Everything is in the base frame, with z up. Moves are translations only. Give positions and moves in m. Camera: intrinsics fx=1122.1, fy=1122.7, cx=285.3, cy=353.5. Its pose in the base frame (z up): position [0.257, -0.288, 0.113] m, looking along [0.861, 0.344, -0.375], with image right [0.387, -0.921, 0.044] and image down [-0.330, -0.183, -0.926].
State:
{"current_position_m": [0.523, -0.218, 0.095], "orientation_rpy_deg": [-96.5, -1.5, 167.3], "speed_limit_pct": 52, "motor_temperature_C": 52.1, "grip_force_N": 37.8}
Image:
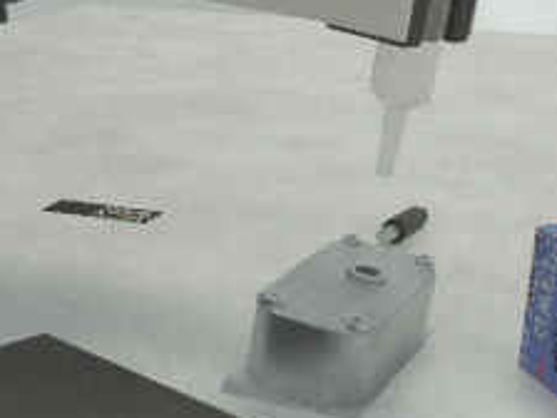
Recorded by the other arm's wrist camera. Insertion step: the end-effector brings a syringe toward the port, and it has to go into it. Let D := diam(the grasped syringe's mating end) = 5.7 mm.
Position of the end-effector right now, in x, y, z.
[0.523, -0.218, 0.095]
